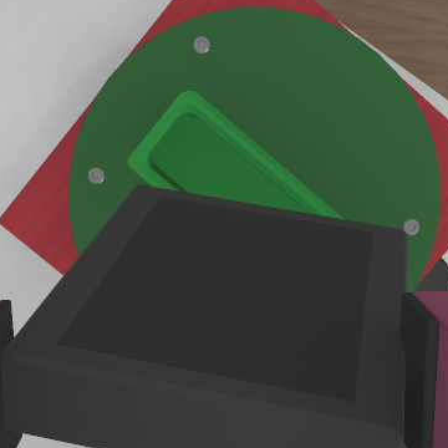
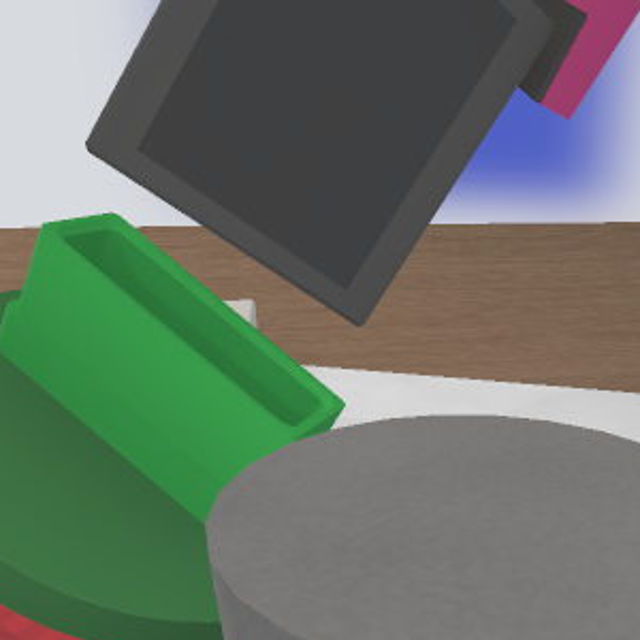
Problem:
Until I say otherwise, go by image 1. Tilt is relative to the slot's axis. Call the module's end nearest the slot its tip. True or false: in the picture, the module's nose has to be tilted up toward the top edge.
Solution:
False
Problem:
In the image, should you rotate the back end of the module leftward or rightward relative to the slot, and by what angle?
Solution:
Rightward, 11°
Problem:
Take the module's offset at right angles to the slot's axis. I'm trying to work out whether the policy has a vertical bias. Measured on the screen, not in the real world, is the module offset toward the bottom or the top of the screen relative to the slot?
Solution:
Bottom
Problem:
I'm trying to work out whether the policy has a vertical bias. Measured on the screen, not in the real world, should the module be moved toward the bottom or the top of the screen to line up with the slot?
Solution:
Top
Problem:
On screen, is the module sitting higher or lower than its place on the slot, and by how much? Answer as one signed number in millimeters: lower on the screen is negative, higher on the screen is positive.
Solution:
-2.6 mm
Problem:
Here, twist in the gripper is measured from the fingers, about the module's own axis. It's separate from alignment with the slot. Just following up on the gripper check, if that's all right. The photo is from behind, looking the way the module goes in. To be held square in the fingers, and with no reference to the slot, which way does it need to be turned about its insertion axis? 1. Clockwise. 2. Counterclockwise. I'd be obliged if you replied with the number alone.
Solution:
2
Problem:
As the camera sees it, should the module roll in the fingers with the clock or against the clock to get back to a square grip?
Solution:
against the clock
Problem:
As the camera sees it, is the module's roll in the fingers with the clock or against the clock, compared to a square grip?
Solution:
with the clock
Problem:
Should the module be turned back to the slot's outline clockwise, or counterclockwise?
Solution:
clockwise
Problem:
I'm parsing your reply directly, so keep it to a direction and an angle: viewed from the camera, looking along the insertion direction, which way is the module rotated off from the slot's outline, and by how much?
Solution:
counterclockwise 32°
